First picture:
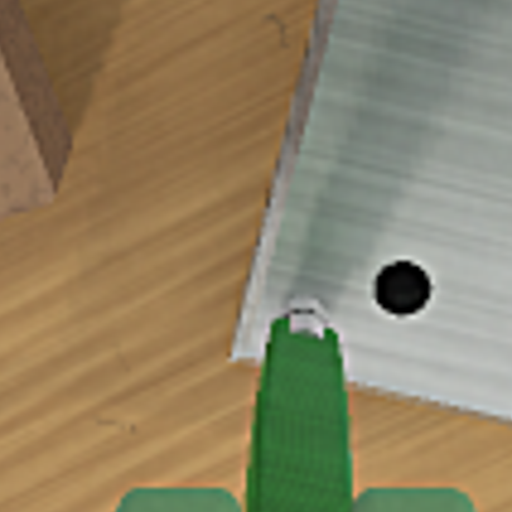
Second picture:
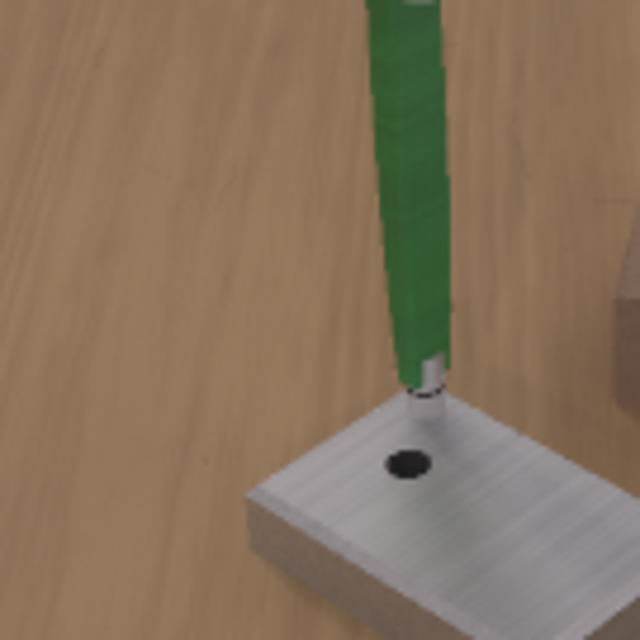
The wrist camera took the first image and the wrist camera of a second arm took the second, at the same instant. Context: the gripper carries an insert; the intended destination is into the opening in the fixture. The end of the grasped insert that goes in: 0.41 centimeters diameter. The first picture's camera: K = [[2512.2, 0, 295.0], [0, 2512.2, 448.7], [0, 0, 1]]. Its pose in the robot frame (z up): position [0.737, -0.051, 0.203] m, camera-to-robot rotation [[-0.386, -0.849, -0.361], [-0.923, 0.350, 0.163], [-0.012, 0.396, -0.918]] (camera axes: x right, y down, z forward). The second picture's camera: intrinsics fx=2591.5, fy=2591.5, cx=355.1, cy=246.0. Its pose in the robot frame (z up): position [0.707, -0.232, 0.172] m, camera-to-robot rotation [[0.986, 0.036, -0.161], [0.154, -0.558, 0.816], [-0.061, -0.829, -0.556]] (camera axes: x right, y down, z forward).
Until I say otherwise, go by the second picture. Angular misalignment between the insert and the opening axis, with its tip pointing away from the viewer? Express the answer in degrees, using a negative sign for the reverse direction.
0
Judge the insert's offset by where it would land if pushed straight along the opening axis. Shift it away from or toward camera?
Toward
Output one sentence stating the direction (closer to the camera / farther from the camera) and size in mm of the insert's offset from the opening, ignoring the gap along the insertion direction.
The insert is 8.2 mm farther from the camera.
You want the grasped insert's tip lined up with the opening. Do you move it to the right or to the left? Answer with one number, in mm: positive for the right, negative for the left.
-2.2
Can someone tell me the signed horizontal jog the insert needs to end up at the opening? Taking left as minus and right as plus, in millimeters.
-2.2 mm
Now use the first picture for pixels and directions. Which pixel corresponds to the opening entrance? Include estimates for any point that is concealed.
[402, 288]
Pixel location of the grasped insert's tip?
[303, 319]
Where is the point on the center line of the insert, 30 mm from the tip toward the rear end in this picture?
[299, 466]
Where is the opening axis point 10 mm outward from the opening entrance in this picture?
[405, 331]
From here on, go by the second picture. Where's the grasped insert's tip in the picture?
[426, 409]
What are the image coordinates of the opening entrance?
[408, 464]
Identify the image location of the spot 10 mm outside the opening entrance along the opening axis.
[403, 384]
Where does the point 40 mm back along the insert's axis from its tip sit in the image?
[407, 74]
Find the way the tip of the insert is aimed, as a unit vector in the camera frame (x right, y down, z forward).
[0.06, 0.83, 0.56]
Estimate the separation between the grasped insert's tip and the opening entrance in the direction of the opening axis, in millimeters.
0.5 mm
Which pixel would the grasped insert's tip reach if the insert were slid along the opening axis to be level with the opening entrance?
[426, 413]
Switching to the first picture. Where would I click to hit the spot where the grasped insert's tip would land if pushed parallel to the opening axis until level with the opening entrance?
[303, 317]
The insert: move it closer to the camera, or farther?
Closer
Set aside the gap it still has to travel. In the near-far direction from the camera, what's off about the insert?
It's too far from the camera.
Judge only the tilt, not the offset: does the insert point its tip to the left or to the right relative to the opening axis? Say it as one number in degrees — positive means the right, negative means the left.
0
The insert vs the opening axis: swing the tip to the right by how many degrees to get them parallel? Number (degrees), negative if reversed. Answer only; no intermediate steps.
0
